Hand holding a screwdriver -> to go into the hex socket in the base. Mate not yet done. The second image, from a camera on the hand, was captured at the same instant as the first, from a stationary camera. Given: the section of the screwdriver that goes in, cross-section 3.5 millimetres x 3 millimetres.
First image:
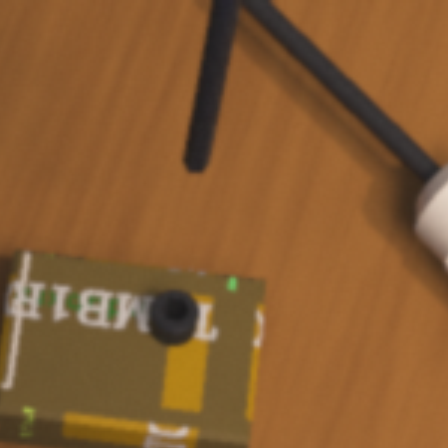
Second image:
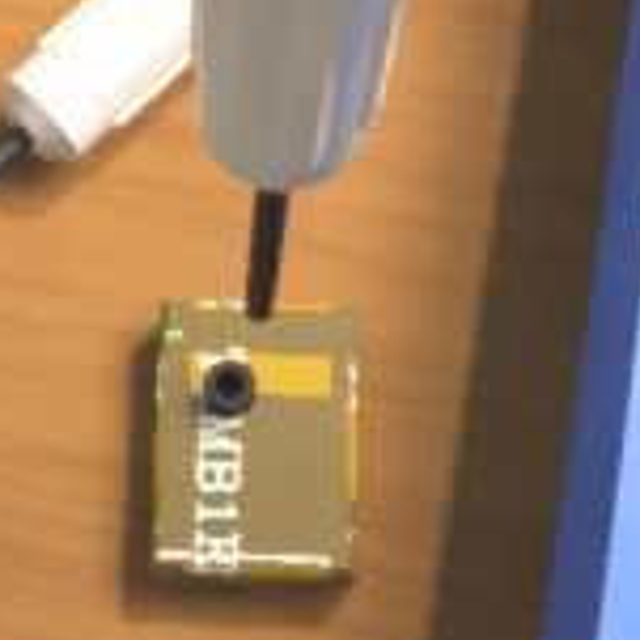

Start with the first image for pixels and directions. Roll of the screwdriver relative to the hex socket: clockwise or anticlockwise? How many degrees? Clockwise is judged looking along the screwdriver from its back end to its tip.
Hard to tell from this view: somewhere between 23° clockwise and 10° anticlockwise. I'd look again from closer, or from another side.
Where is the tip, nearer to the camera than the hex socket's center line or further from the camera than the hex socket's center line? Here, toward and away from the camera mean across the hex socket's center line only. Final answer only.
Nearer
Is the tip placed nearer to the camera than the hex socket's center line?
Yes
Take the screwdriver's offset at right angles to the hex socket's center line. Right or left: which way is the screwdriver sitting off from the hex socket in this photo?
left
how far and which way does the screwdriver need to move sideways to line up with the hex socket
1.0 mm right
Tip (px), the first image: (195, 164)
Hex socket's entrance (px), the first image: (175, 309)
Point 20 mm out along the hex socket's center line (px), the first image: (190, 232)
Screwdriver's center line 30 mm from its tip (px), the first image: (223, 19)
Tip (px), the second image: (258, 310)
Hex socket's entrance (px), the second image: (230, 384)
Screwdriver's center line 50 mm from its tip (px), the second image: (275, 163)
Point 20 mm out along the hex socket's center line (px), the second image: (233, 344)
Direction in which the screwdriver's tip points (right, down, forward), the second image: [0.00, 0.38, 0.92]
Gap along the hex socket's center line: 39.7 mm
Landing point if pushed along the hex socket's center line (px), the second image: (249, 393)
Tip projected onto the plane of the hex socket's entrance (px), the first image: (165, 323)
